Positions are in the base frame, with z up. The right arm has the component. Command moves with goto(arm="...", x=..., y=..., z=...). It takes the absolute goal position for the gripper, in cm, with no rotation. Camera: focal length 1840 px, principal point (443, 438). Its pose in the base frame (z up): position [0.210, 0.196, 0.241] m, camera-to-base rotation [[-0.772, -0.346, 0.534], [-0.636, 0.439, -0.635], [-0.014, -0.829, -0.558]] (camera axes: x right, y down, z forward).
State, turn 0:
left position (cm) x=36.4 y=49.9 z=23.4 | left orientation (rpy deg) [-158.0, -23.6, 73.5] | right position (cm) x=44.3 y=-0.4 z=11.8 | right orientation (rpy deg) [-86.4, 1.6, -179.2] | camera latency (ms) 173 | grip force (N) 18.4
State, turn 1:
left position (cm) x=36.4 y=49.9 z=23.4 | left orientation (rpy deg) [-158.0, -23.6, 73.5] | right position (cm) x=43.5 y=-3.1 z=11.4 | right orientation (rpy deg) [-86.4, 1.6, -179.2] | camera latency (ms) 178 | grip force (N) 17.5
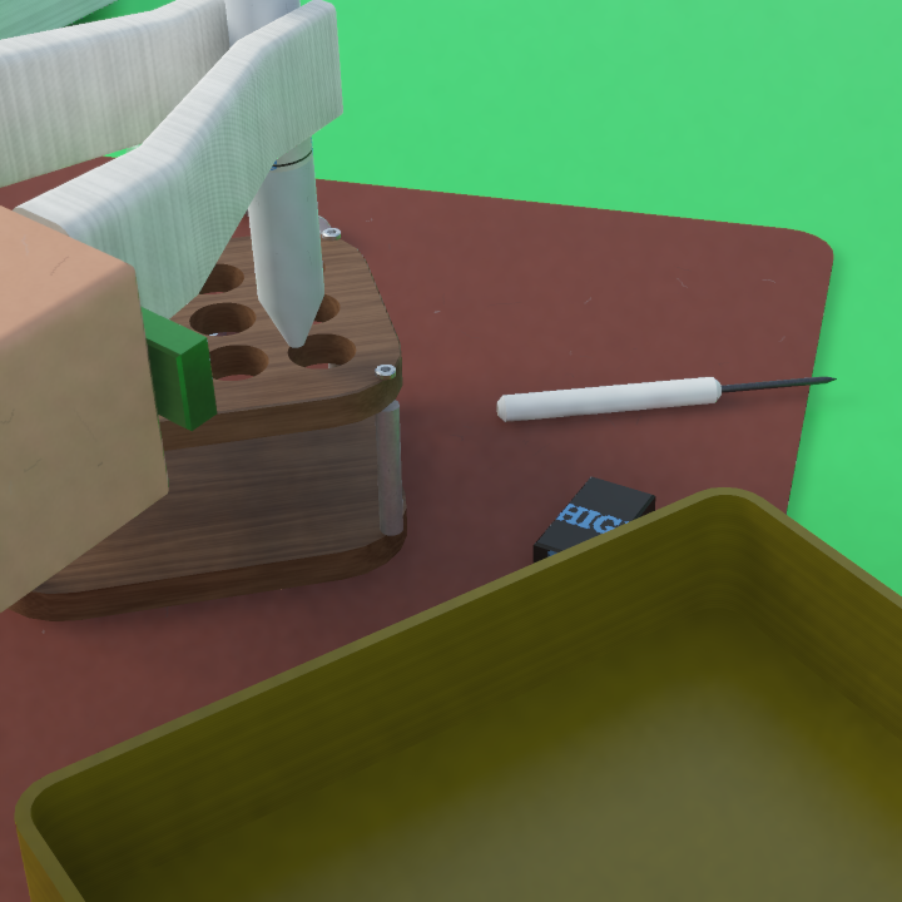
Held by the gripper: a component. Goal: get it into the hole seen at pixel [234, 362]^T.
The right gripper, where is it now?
x=43.5 y=-3.1 z=11.4

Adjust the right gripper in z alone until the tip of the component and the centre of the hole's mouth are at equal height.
goto(arm="right", x=43.5, y=-3.1, z=10.9)
